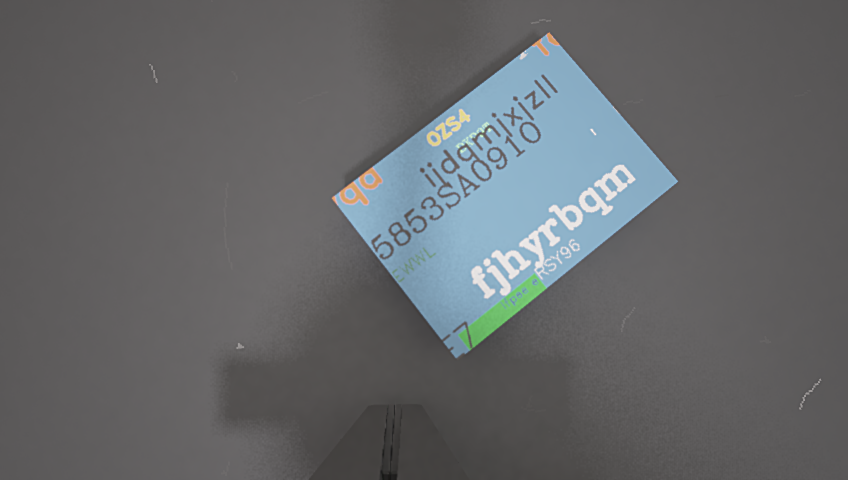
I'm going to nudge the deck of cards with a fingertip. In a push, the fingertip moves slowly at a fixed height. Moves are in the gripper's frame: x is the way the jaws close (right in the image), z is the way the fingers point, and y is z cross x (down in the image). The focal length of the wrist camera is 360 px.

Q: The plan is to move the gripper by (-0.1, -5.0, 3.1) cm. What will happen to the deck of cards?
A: It slides, and turns clockwise by about 15° (seen from above).
